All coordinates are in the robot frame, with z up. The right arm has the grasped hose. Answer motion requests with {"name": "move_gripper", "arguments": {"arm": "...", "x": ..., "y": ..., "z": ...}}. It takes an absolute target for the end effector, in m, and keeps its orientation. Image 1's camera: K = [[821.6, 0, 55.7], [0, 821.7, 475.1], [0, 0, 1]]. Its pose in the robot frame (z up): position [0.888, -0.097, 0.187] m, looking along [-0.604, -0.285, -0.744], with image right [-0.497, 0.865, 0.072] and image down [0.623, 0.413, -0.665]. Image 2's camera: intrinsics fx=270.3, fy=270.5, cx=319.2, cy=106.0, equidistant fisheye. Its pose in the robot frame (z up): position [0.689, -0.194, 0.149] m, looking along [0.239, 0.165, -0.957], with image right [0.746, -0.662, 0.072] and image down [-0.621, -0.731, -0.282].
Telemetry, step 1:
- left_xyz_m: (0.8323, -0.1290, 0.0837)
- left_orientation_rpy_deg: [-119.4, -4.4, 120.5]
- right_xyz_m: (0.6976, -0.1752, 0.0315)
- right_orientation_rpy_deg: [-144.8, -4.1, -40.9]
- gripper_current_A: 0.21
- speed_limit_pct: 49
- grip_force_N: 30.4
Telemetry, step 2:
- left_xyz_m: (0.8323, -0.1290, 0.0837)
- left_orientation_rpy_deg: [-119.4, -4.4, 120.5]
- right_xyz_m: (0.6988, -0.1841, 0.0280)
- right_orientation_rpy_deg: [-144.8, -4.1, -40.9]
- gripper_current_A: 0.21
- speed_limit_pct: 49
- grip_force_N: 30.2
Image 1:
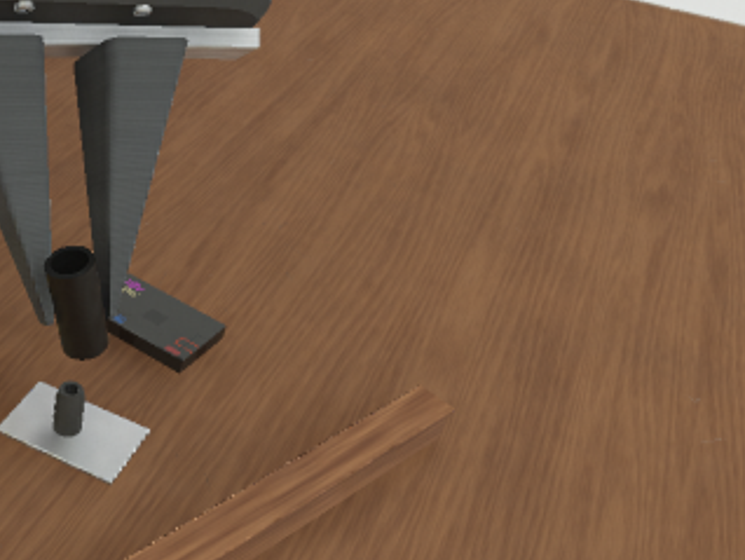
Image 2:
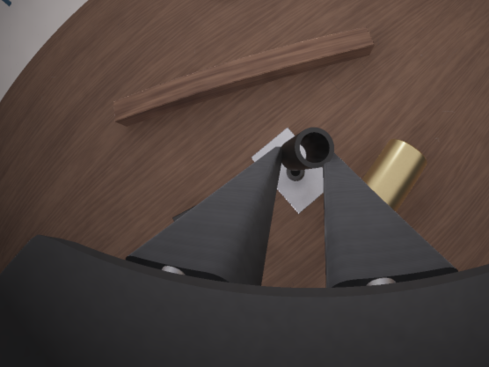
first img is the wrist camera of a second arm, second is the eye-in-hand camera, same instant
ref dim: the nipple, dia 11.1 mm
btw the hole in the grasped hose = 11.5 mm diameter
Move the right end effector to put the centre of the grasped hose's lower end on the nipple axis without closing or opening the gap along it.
{"name": "move_gripper", "arguments": {"arm": "right", "x": 0.6944, "y": -0.1893, "z": 0.0280}}
